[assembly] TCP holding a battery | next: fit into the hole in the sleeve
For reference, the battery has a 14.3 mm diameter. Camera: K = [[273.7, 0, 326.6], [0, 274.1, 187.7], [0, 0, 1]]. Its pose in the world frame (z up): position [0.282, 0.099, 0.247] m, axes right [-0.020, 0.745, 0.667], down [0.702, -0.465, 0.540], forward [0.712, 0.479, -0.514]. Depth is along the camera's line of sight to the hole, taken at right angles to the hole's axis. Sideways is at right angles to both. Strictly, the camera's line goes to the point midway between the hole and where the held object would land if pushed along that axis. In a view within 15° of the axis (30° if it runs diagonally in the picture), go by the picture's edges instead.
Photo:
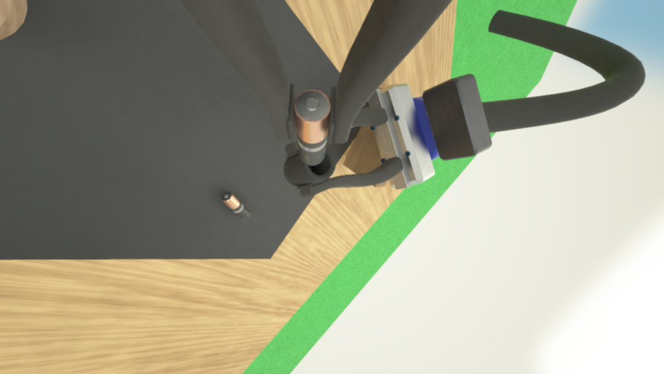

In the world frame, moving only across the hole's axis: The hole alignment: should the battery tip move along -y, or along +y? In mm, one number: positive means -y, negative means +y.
-7.1
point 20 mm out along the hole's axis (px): [336, 156]
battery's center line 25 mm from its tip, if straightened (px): [333, 143]

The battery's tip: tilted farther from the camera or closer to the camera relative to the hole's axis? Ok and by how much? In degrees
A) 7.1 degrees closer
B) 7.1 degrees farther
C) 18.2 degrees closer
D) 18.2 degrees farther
D

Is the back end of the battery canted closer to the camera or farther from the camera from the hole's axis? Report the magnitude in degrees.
18.2 degrees closer
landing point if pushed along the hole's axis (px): [305, 156]

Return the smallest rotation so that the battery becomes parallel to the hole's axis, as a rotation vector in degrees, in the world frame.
[-12, 20, -10]
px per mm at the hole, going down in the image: 1.7
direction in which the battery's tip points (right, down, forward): [-0.05, 0.25, 0.97]
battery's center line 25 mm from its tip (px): [312, 134]
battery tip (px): [312, 153]

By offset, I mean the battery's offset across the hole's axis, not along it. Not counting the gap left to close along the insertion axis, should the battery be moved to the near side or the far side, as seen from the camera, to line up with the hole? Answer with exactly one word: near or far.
far

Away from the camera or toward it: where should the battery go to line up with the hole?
Away from it
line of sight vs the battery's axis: 21.4 degrees
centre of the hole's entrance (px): [320, 162]

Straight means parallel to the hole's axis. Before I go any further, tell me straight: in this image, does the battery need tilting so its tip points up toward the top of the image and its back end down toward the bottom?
Yes

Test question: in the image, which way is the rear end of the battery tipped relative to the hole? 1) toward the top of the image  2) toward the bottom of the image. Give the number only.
1
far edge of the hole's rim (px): [330, 158]

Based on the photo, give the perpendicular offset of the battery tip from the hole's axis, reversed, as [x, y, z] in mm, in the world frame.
[5.0, 7.1, 5.3]
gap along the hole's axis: 9.6 mm
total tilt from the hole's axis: 25.7 degrees
